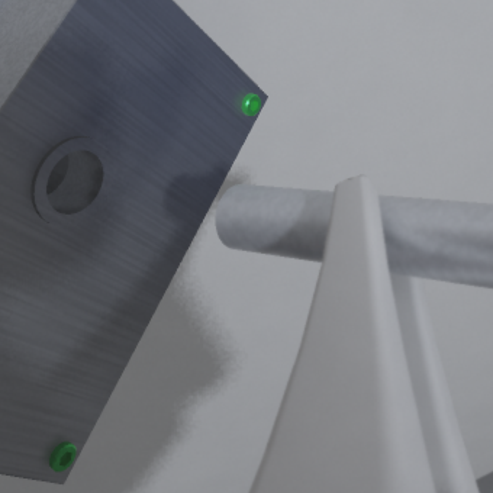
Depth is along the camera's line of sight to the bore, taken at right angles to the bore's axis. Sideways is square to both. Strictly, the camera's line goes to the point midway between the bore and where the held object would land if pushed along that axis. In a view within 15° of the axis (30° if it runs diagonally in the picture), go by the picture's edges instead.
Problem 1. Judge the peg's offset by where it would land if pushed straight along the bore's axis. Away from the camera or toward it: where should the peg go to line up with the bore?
Away from it
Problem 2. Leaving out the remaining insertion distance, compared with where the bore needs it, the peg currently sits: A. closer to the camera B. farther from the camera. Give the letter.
A
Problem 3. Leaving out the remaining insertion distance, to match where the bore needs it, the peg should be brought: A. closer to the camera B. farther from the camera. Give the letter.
B
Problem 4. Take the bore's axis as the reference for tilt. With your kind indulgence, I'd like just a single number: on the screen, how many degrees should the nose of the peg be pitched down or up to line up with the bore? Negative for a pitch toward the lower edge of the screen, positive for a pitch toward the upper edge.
+10°
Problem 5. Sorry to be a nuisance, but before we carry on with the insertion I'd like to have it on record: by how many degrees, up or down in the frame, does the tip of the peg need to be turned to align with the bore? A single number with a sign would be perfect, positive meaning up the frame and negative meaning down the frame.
+10°
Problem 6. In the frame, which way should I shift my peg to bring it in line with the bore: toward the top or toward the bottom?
bottom
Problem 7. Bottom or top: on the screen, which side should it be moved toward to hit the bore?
bottom
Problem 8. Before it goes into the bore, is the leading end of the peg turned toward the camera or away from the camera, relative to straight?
away
